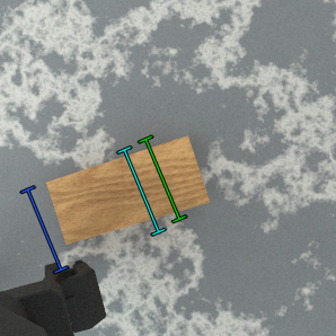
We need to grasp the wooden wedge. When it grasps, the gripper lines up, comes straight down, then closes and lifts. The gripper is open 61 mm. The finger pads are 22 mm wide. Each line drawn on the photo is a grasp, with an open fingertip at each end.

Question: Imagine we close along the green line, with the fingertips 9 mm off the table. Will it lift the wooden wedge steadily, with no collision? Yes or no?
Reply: Yes
